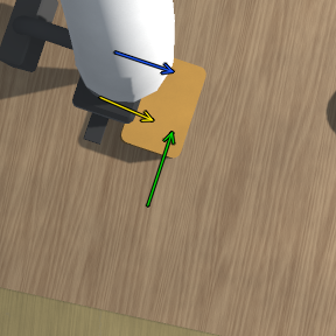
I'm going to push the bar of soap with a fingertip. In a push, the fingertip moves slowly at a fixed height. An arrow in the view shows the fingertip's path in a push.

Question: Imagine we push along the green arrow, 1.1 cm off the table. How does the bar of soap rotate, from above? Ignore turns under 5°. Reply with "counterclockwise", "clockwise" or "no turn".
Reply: counterclockwise
